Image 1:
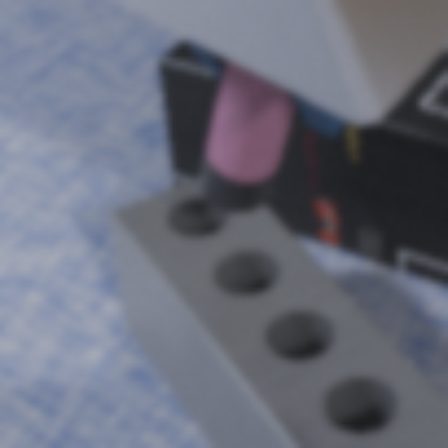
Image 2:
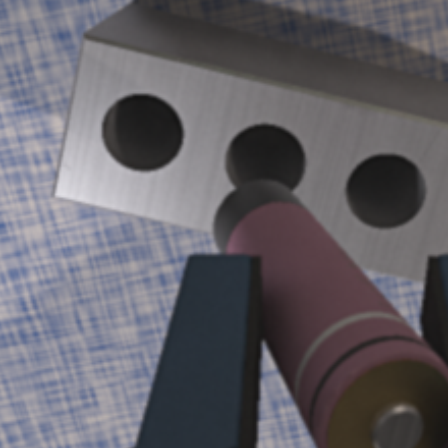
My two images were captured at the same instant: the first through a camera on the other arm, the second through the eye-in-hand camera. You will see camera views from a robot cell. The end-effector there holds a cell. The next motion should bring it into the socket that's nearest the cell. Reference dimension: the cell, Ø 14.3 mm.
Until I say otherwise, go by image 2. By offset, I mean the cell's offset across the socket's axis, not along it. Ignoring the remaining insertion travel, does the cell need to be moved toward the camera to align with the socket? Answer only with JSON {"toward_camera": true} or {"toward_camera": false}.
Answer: {"toward_camera": true}

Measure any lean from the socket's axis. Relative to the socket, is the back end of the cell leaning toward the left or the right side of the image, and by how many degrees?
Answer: Toward the right side, 17 degrees

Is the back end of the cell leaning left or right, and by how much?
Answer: Right, 17°

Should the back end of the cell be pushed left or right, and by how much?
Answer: Left, 17°

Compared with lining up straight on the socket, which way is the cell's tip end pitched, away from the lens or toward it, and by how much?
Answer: Away from the lens, 5°

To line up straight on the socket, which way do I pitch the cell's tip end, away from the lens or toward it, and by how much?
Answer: Toward the lens, 5°

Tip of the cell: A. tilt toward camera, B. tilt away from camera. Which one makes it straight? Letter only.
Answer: A
